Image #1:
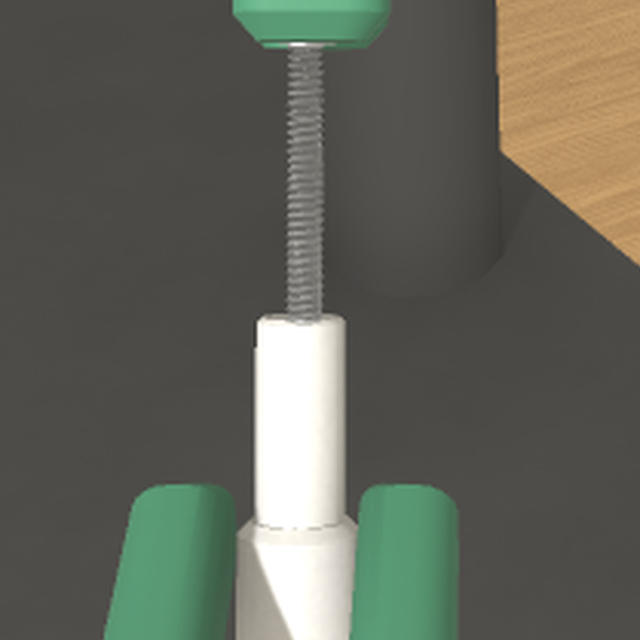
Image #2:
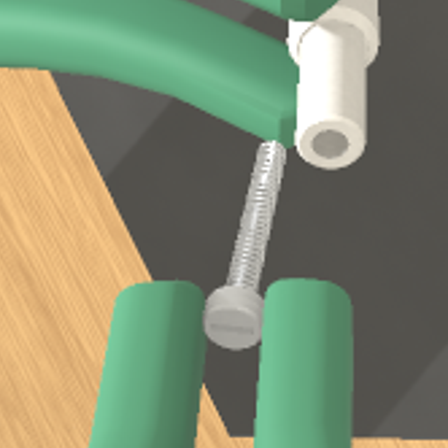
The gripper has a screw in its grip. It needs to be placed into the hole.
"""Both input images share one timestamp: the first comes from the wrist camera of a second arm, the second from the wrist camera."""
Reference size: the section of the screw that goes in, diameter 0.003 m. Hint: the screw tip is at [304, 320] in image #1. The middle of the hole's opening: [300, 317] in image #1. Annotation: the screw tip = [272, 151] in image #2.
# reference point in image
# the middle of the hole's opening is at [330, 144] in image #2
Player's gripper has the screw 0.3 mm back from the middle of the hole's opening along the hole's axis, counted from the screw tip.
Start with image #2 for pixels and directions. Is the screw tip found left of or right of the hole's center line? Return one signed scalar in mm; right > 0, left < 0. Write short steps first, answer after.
Leading end at [272, 151], hole at [330, 144]
Gap along the axis ≈ 0.3 mm
Pushed straight in, it lands at [272, 149]
Its miss has a component of 57.2 px left
Scale that way ≈ 9.72 px/mm
Offset = 57.2 / 9.72 = 5.9 mm
Final answer: -5.9
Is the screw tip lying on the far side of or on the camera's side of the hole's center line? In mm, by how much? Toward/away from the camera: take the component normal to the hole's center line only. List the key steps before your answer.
Image #2: leading end at [272, 151], hole at [330, 144]
Image #1: leading end at [304, 320], hole at [300, 317]
Let g be the gap along the axis, d the offset away from image #2's camera, and s the offset to the right in image #2
s ≈ -5.9 mm
In image #2 it looks 0.8 mm out along the axis: 0.64 g + 0.77 d + 0.02 s = 0.8
In image #1 it looks -0.3 mm out along the axis: 1.0 g - 0.01 d + 0.1 s = -0.3
Solving: g = 0.3 mm, d = 0.9 mm
Final answer: 0.9 mm to the far side
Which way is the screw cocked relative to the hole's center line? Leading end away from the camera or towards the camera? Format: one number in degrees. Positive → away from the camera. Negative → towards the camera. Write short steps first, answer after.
If it were straight, the screw would be seen about 40° from end-on
It's seen about 41° from end-on
Its back end leans 41 - 40 = 1° away from the camera, so its leading end points towards the camera
Final answer: -1
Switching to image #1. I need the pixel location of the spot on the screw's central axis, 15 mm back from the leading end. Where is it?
[305, 131]
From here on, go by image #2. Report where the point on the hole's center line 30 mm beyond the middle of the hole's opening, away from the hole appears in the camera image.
[323, 367]
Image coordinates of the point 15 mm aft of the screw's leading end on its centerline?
[249, 254]
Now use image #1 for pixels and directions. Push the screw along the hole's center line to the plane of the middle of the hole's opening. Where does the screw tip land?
[304, 324]
